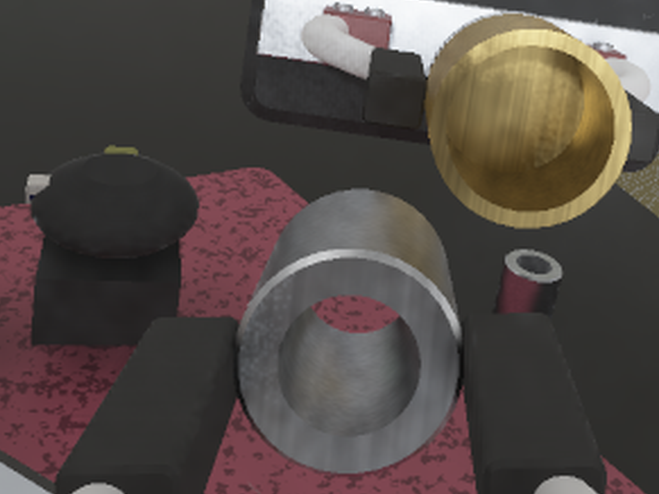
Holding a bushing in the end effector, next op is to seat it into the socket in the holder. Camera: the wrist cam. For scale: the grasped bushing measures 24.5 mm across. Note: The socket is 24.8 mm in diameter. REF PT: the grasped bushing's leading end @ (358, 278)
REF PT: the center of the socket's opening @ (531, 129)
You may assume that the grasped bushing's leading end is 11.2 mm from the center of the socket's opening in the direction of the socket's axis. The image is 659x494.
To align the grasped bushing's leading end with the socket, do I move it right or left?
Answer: Right

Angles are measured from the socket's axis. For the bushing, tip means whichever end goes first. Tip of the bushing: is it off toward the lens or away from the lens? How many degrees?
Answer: Away from the lens, 4°

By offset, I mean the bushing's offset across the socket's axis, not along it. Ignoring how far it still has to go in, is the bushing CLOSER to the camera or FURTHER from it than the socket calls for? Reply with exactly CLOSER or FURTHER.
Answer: FURTHER

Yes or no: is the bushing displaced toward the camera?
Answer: No
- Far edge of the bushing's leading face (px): (377, 365)
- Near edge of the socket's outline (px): (515, 47)
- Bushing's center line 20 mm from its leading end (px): (353, 329)
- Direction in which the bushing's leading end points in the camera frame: [-0.03, -0.05, 1.00]
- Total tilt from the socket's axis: 4 degrees
